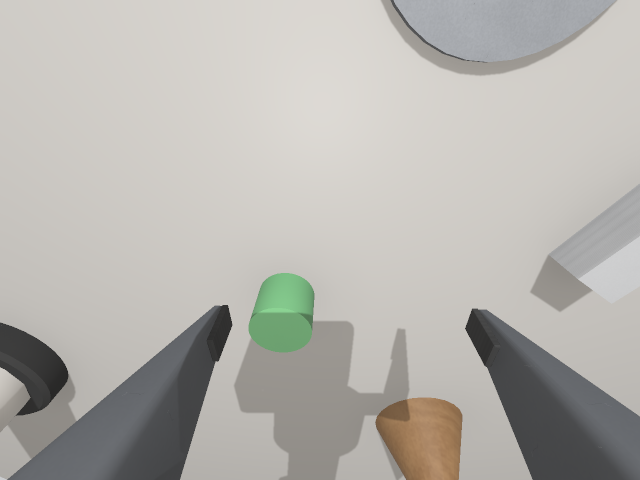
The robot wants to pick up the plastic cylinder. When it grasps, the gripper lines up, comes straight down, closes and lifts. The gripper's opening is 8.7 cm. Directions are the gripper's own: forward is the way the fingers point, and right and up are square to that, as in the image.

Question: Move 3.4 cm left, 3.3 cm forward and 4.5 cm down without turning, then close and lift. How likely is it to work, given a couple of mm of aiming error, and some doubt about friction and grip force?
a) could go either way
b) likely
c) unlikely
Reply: a

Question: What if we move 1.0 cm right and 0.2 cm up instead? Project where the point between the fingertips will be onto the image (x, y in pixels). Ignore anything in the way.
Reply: (376, 313)

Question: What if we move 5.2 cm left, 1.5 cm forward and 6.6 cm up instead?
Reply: (180, 118)

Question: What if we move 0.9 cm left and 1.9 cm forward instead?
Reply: (323, 283)

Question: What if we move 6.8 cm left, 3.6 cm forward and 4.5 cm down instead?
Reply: (219, 325)

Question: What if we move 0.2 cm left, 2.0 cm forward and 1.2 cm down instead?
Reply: (340, 301)

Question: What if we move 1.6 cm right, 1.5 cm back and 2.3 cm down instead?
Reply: (392, 393)

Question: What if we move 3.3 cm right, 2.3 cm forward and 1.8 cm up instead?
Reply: (429, 243)
